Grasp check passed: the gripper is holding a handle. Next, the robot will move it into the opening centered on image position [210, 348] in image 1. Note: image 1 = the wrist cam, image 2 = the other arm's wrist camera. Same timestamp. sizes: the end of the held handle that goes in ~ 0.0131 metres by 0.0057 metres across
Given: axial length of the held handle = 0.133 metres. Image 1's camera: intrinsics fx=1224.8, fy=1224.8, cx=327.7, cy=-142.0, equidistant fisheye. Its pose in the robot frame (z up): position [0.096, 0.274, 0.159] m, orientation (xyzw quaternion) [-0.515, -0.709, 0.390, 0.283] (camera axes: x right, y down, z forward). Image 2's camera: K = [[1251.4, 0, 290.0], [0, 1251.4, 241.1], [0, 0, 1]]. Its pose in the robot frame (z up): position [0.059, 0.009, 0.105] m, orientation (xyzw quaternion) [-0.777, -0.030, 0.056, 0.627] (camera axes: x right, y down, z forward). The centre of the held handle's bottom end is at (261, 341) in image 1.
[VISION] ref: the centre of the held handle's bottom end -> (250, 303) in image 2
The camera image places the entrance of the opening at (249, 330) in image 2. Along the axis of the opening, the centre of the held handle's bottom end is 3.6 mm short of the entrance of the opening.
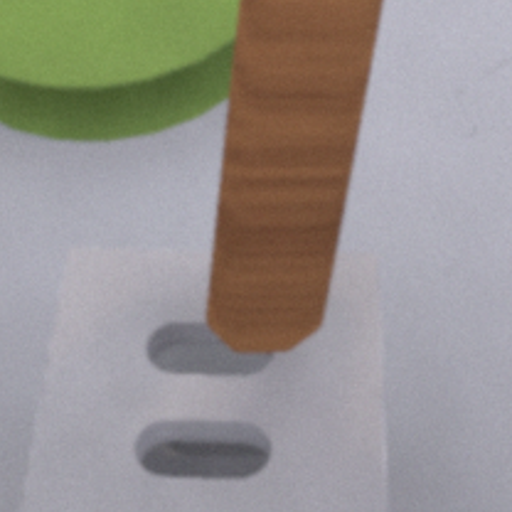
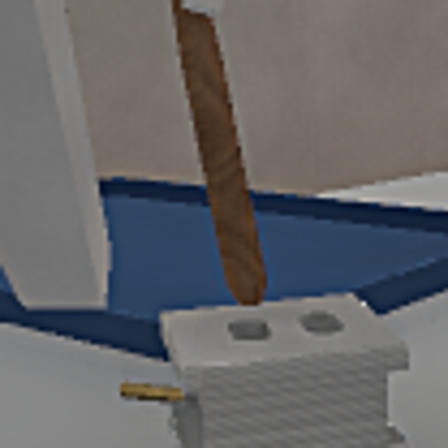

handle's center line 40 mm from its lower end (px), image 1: (303, 55)
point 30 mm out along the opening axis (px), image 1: (189, 175)
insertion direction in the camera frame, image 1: [0.00, 0.84, 0.54]
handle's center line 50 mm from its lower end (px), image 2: (198, 47)
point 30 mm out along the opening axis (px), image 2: (240, 173)
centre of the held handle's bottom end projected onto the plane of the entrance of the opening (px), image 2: (251, 321)
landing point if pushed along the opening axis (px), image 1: (262, 359)

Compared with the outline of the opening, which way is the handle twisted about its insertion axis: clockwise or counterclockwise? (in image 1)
It's twisted counterclockwise.

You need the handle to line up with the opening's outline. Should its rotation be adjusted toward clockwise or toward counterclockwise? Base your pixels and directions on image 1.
It should be adjusted toward clockwise.

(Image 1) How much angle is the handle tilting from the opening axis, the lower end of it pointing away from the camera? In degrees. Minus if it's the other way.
-6

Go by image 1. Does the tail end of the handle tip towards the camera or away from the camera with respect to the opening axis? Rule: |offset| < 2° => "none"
away

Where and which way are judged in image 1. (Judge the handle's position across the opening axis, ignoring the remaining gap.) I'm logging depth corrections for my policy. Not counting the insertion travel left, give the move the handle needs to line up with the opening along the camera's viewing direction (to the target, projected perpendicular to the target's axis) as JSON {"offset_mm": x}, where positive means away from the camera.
{"offset_mm": 2.2}

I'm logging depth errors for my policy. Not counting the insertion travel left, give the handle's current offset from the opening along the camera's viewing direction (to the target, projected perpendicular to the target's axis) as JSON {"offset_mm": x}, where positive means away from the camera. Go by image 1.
{"offset_mm": -2.2}

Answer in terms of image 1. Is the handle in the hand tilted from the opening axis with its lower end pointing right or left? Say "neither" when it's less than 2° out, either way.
left

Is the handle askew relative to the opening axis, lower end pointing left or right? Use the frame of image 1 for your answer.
left
